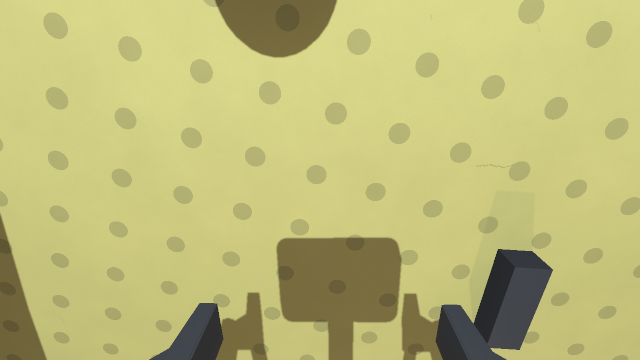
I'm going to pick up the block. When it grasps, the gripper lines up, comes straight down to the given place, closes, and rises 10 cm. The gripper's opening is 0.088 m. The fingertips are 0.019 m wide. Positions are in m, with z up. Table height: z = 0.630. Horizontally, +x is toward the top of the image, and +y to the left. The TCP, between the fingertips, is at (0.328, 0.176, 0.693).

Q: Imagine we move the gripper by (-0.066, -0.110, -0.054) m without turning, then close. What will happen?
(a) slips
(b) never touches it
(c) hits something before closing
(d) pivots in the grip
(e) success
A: e

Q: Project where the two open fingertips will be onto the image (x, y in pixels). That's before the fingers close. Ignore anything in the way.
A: (428, 334) and (565, 336)

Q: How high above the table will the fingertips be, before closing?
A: 0.008 m

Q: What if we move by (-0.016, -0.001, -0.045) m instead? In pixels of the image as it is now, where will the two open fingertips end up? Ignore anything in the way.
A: (252, 279) and (407, 280)

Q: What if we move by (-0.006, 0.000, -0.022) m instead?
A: (237, 293) and (420, 294)

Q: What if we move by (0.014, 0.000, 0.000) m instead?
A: (216, 295) and (443, 296)
